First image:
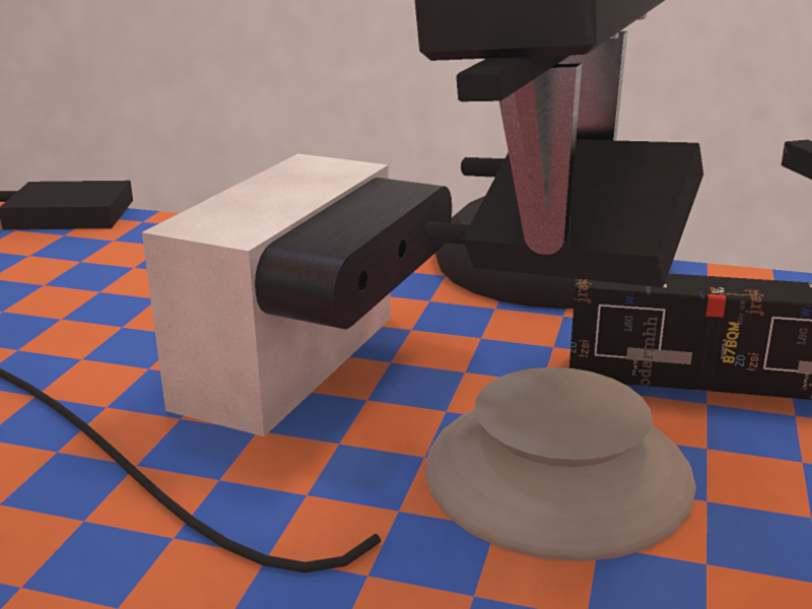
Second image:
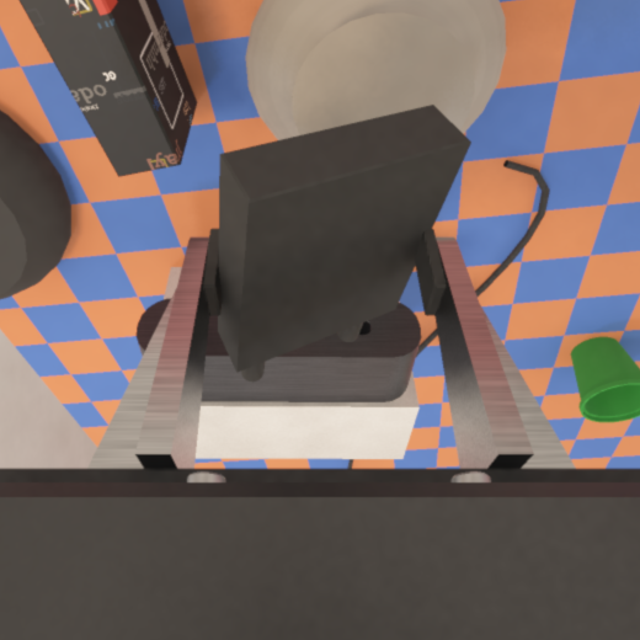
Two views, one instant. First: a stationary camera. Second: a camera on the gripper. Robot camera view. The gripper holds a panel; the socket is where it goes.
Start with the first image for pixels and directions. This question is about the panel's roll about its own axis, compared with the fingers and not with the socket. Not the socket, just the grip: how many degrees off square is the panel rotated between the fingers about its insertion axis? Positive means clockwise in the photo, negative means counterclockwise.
-27°

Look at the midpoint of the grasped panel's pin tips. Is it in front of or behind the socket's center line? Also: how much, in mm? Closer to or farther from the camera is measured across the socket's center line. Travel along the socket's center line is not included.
in front, 3.5 mm

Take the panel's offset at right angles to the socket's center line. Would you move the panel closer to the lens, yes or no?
No

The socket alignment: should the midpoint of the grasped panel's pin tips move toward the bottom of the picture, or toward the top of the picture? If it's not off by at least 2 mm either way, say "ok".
down

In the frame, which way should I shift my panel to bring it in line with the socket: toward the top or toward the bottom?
bottom

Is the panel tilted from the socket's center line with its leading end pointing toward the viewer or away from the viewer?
away

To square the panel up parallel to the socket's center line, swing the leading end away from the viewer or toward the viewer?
toward

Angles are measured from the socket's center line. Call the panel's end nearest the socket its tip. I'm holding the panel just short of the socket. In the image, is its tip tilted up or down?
Down

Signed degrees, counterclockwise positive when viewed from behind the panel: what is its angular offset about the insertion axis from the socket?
+27

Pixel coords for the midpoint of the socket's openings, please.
[383, 264]

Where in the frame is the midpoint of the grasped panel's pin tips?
[446, 198]

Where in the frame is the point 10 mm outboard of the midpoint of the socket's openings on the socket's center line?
[412, 269]

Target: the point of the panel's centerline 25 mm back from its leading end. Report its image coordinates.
[522, 202]

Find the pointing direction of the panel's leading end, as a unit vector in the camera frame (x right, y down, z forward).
[-0.86, -0.11, 0.50]

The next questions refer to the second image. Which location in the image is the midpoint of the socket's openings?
[317, 326]

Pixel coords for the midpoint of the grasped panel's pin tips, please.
[301, 352]

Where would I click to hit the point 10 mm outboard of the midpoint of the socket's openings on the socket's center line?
[318, 306]

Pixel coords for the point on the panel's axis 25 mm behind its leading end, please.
[314, 299]

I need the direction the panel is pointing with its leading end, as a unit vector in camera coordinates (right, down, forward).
[-0.11, 0.67, 0.74]

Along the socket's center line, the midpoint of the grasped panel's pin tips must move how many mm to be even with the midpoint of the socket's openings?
18.6 mm

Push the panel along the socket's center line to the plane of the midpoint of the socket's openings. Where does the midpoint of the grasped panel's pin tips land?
[300, 390]

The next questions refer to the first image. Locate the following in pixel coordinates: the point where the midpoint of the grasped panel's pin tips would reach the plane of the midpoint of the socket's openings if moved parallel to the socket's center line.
[390, 190]

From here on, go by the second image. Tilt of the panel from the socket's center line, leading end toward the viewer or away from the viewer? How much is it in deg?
away, 6 degrees

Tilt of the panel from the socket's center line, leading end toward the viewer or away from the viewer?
away
